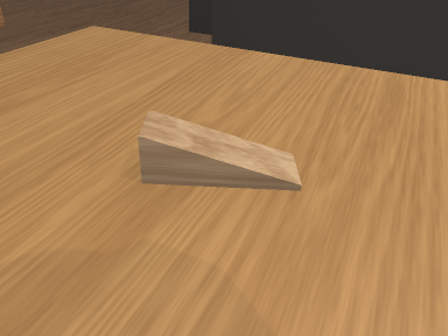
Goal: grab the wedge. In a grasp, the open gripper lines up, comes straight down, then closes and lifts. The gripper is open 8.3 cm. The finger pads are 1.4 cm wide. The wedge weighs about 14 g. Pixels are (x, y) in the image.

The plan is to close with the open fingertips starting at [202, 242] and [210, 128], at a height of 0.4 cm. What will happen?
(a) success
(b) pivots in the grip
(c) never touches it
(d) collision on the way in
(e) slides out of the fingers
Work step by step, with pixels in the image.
Way in: clear.
The fingers overlap it by 1.3 cm from their tips.
Width at the pads: 2.4 cm
Once gripped, the pads press on it head-on.
Weight: about 14 g
Center of mass: [201, 155], 0.3 cm horizontally from the middle of where it's gripped
The pads can hold that.
Answer: a
